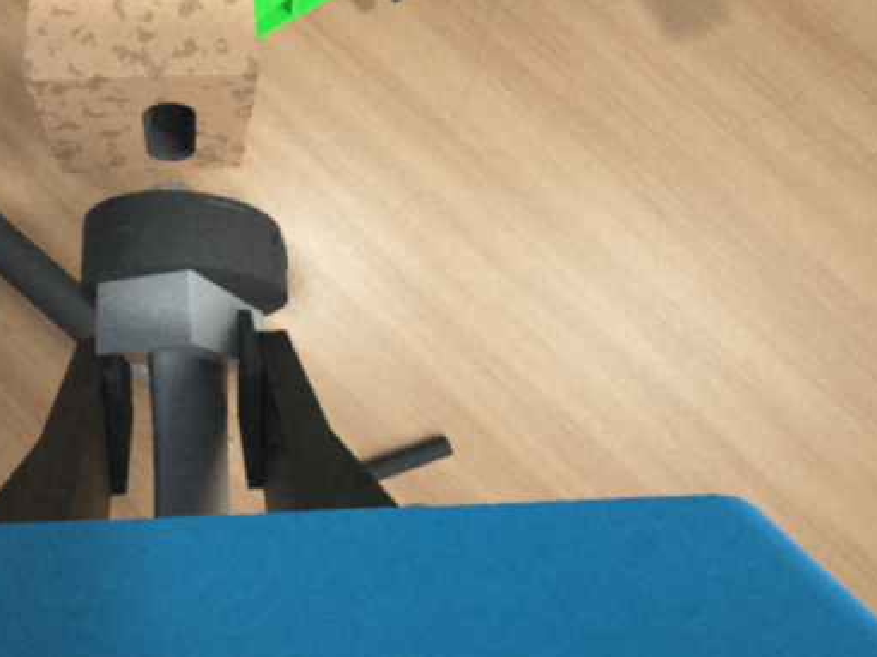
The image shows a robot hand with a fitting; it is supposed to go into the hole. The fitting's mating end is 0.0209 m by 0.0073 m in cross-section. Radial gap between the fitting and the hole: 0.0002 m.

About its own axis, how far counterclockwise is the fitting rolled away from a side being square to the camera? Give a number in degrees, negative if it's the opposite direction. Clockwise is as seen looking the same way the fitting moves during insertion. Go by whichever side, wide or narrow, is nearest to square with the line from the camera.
23
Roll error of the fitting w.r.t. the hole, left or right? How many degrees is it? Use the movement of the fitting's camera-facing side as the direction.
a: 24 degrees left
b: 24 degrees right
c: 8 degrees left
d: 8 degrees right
a
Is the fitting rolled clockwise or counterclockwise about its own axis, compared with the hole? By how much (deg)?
24 degrees counterclockwise
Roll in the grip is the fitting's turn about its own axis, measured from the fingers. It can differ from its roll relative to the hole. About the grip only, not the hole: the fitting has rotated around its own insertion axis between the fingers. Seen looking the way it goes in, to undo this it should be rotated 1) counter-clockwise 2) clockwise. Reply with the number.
2
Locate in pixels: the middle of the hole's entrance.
[170, 134]
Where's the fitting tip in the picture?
[186, 202]
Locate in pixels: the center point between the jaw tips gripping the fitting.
[184, 364]
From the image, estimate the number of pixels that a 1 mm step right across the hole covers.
5.4
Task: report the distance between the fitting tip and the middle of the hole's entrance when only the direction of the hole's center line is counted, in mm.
14
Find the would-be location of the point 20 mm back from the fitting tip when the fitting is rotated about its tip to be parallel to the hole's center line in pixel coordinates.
[189, 319]
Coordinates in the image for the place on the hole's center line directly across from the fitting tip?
[171, 205]
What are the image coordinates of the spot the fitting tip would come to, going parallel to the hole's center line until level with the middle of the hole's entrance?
[184, 131]
